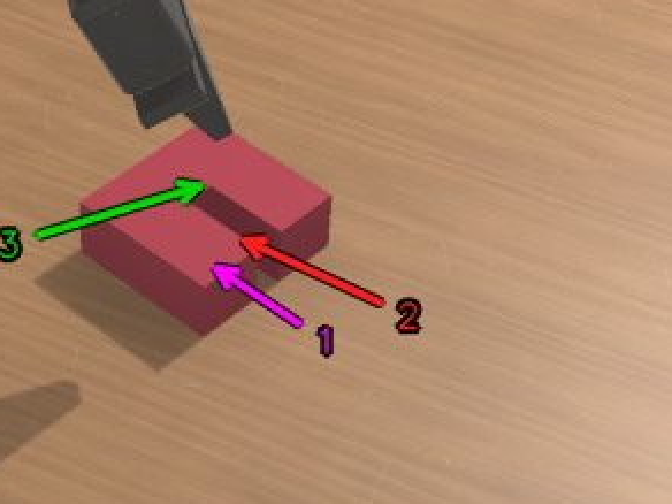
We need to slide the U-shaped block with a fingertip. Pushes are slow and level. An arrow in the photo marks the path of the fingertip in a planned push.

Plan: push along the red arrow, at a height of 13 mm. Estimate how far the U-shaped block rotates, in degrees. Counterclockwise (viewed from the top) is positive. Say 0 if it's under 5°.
0
